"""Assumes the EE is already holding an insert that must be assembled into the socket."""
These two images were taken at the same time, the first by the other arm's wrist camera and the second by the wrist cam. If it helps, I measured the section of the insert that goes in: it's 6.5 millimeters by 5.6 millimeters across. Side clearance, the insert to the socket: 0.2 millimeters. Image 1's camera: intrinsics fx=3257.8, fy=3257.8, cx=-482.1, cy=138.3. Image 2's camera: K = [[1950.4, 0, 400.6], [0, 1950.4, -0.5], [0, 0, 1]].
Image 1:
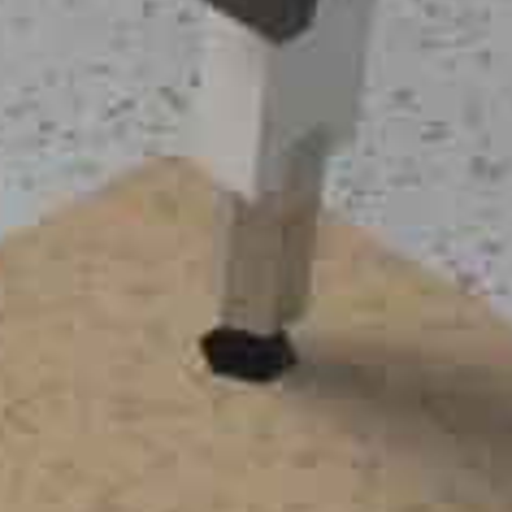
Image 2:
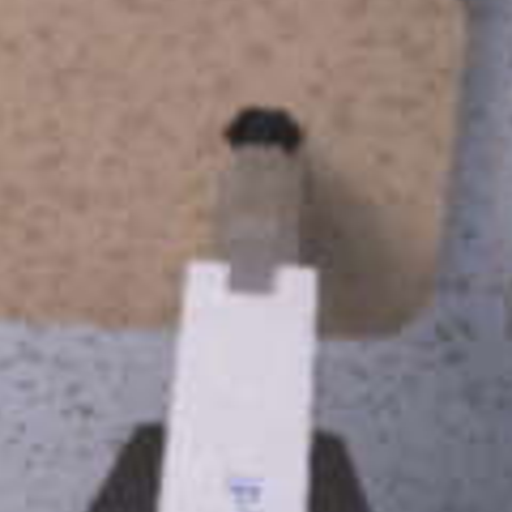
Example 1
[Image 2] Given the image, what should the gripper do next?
It's lined up and straight, so push it straight in.
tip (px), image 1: (255,305)
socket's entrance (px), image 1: (248,351)
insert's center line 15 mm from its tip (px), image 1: (277,121)
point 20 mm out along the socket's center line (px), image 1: (278,107)
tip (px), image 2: (261,170)
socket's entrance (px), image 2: (264,135)
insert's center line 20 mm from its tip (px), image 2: (245,365)
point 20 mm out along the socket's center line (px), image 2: (249,322)
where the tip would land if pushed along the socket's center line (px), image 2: (263,136)
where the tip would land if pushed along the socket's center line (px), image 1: (249,352)
